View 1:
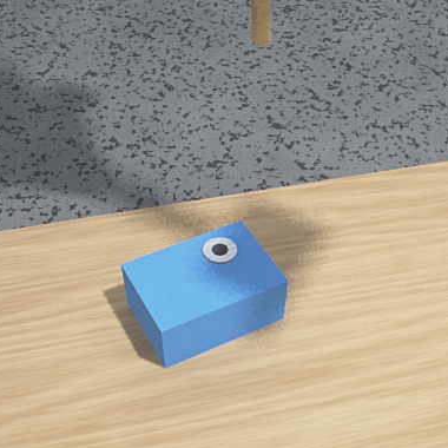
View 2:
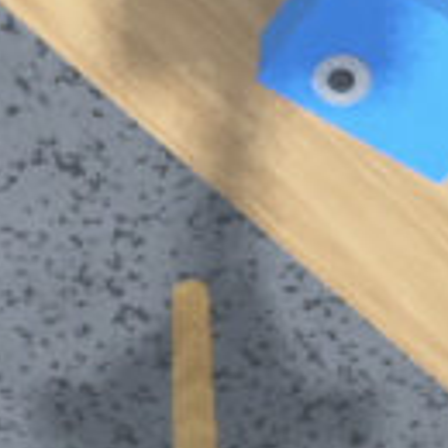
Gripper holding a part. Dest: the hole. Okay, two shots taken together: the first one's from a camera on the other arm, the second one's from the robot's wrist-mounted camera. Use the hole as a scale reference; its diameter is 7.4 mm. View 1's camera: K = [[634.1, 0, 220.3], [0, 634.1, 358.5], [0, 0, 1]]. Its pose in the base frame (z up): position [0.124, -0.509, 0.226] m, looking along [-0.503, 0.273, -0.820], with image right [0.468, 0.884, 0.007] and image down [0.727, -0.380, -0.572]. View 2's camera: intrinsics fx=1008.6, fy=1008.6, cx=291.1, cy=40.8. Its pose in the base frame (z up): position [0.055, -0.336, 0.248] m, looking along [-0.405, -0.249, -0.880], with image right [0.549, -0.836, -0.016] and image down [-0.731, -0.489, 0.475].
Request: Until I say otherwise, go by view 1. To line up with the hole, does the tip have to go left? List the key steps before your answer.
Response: Tip at (261, 42), hole at (220, 249)
Gap along the axis ≈ 77.3 mm
Pushed straight in, it lands at (251, 207)
Its miss has a component of 29.7 px right
Scale that way ≈ 2.24 px/mm
Offset = 29.7 / 2.24 = 13.3 mm
So: Yes
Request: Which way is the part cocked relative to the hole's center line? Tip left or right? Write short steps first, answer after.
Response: Tip at (261, 42)
10 mm back along its center line: (260, 15)
If it were straight, that would be at (262, 13)
The difference has a component of 2.0 px left
At about 2.89 px/mm, that's 2.0 / 2.89 = 0.7 mm
Its rear end leans asin(0.7 / 10) = 4° that way, so its tip points right
So: Right
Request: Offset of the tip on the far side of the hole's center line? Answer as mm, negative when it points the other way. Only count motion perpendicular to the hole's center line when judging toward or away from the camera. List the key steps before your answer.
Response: View 1: tip at (261, 42), hole at (220, 249)
View 2: tip at (189, 291), hole at (341, 80)
Let g be the gap along the axis, d the offset away from view 1's camera, and s the offset to the right in view 1
s ≈ 13.3 mm
In view 1 it looks 73.6 mm out along the axis: 0.7 g + 0.71 d - 0.02 s = 73.6
In view 2 it looks -30.5 mm across the axis (right is positive): -0.92 d - 0.38 s = -30.5
Solving: g = 77.5 mm, d = 27.7 mm
So: 27.7
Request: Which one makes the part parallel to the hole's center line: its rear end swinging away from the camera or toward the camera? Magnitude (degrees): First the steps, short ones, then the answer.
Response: Tip at (261, 42)
10 mm back along its center line: (260, 15)
If it were straight, that would be at (262, 13)
The difference has a component of 1.6 px toward the camera
At about 1.47 px/mm, that's 1.6 / 1.47 = 1.1 mm
Its rear end leans asin(1.1 / 10) = 6° that way, so its tip points away from the camera
So: Away, 6°
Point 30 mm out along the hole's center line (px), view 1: (220, 195)
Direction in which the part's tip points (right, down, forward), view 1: [0.07, 0.48, 0.87]
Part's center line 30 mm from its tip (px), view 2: (193, 420)
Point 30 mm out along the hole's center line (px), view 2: (344, 147)
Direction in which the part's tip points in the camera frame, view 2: [-0.11, -0.49, 0.87]
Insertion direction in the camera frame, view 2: [0.02, -0.48, 0.88]
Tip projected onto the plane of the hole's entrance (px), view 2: (221, 81)
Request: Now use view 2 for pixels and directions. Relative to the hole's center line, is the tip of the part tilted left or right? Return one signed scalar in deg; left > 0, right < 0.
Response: 7
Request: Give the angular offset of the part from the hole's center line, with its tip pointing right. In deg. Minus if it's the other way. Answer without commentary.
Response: -7
